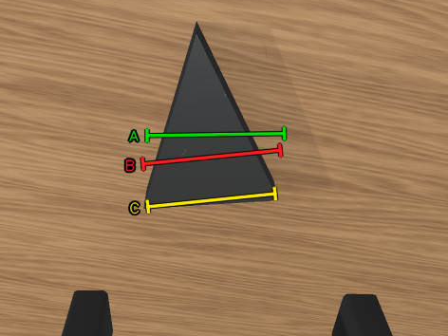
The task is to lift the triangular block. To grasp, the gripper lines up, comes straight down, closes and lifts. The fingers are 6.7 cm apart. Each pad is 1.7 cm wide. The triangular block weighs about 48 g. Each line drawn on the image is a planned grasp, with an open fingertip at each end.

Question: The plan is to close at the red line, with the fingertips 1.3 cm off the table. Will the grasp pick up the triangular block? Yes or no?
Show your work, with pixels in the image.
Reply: Open fingertips: (143, 163) and (280, 150)
Way in: clear.
The fingers overlap it by 0.5 cm from their tips.
Width at the pads: 5.5 cm
Once gripped, the pads press on it about 20° from head-on.
Weight: about 48 g
Center of mass: (206, 146), 0.4 cm horizontally from the middle of where it's gripped
The pads can hold that.
Answer: Yes
